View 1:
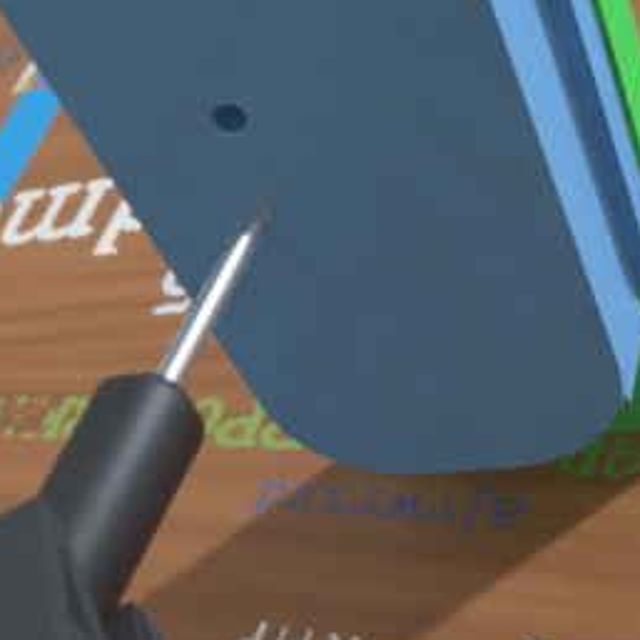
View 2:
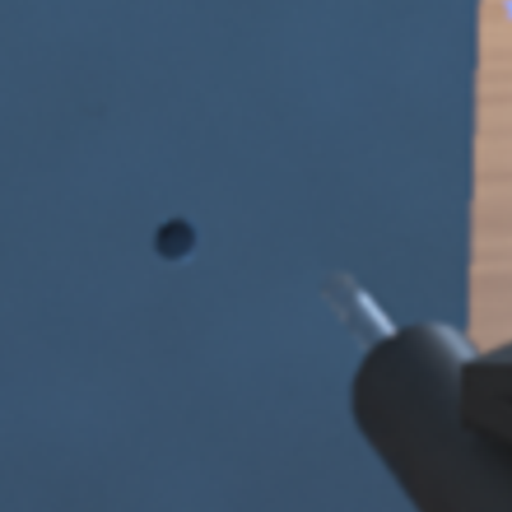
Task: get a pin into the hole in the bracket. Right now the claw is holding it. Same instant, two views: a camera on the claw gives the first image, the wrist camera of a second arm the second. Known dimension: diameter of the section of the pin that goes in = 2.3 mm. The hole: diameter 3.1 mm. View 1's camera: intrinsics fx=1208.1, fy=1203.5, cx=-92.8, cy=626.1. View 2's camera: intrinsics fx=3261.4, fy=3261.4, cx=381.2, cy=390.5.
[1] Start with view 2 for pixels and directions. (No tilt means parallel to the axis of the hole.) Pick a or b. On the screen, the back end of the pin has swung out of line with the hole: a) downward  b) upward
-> b
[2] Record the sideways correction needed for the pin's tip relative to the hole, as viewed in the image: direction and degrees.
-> Left, 7°
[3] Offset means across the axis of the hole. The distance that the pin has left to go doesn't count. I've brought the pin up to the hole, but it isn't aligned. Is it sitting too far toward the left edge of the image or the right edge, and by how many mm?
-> The right edge, 7.6 mm
